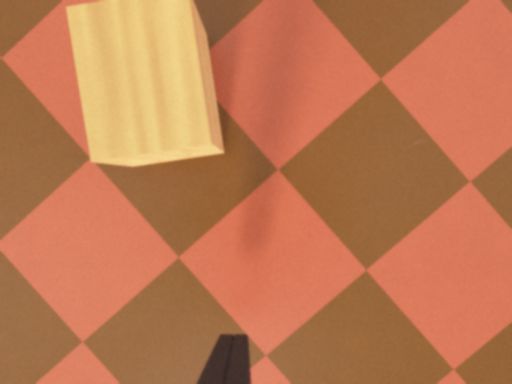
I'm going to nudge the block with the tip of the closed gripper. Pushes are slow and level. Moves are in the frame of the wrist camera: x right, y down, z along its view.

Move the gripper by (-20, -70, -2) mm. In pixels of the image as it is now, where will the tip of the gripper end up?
(173, 139)

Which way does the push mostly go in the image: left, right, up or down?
up

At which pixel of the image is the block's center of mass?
(156, 90)

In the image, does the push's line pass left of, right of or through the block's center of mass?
Through it

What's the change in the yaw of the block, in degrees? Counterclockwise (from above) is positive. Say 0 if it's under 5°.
0
